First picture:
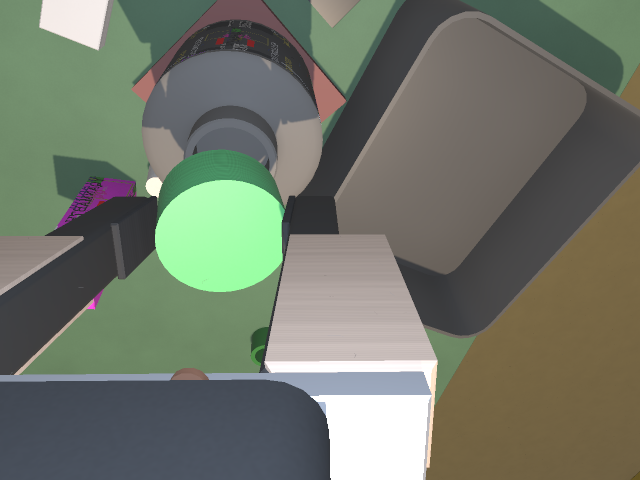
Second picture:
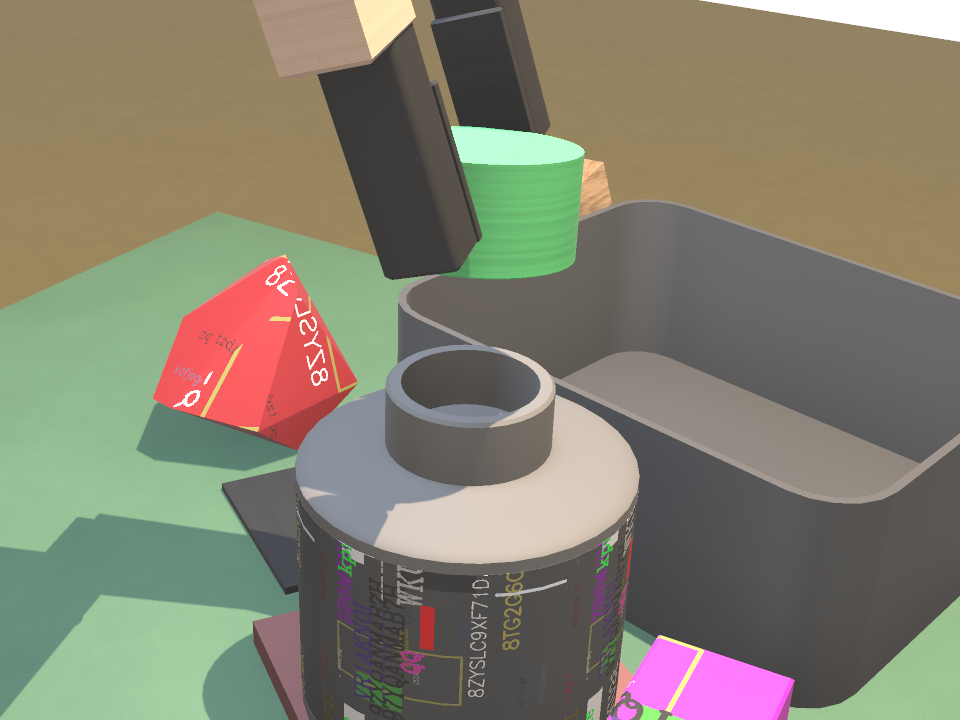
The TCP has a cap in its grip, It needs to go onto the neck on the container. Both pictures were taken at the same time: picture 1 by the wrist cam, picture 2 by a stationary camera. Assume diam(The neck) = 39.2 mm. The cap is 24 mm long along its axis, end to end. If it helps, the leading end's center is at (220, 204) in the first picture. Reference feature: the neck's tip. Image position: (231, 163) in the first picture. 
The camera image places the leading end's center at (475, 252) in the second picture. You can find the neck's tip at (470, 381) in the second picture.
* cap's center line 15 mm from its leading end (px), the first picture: (223, 226)
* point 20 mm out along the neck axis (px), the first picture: (227, 186)
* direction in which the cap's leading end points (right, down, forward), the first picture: [-0.24, -0.53, 0.81]
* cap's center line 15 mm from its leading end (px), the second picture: (480, 184)
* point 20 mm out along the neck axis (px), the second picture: (473, 303)
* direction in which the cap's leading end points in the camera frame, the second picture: [-0.06, 0.94, 0.33]
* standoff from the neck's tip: 33 mm
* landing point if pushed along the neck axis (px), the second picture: (470, 385)
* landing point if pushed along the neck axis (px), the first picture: (227, 164)
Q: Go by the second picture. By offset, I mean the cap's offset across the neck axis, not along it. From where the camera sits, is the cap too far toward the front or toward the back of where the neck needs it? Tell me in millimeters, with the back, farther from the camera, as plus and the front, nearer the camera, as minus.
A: -2 mm
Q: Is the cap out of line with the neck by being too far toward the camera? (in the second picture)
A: Yes
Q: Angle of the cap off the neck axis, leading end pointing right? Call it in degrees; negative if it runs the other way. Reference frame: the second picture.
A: -1
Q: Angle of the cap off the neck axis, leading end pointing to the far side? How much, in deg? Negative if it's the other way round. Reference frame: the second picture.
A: -8
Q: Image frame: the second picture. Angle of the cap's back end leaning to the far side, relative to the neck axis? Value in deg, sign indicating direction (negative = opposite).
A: +8
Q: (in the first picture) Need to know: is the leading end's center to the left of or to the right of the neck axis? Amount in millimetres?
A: 1 mm left
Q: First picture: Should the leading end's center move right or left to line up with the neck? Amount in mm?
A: 1 mm right
